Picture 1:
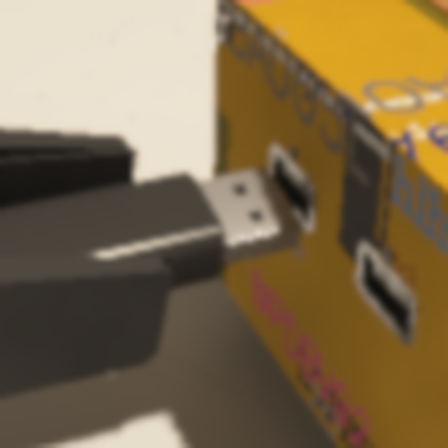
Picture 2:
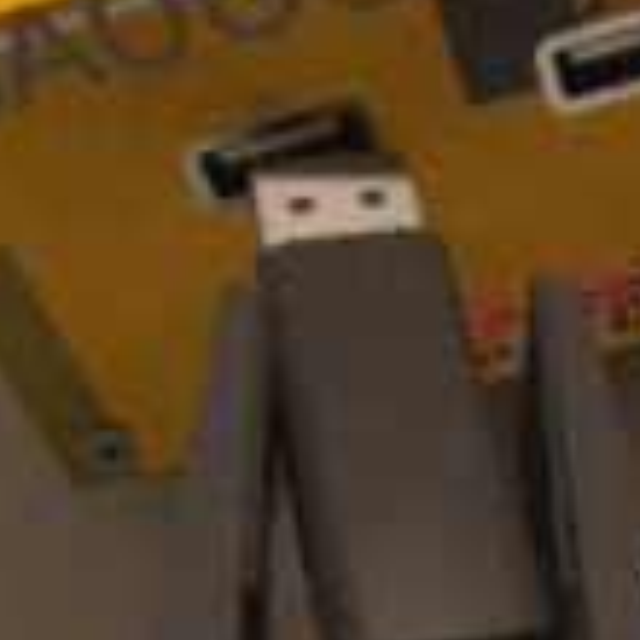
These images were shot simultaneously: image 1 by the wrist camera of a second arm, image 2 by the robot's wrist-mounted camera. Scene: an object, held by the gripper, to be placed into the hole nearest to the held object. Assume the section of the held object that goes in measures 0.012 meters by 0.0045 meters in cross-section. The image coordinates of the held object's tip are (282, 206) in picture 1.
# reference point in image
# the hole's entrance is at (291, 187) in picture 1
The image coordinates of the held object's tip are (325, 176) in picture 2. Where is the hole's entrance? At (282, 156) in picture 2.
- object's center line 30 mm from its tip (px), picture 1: (77, 252)
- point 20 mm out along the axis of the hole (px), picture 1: (156, 210)
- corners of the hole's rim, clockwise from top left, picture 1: (274, 150), (312, 191), (309, 225), (273, 183)
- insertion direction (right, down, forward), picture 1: [0.95, -0.15, 0.29]
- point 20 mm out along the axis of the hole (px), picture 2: (299, 338)
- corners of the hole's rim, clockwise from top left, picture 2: (194, 154), (350, 108), (370, 157), (217, 201)
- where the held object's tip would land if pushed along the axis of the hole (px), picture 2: (323, 153)
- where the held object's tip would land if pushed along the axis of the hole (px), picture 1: (300, 203)
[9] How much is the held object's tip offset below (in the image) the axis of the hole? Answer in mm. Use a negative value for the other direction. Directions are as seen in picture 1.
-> 2
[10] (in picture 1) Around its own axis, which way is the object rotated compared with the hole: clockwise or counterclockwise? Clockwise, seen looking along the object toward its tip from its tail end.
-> clockwise
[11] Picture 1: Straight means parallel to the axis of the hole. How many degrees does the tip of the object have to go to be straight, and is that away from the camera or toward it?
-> 4°, toward the camera
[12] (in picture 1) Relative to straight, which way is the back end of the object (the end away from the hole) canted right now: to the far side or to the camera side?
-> Camera side
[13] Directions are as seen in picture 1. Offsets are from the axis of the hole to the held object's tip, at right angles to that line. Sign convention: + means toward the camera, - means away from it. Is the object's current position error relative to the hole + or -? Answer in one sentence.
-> The error is +.
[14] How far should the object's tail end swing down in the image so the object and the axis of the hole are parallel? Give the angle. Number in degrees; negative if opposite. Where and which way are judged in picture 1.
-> -2
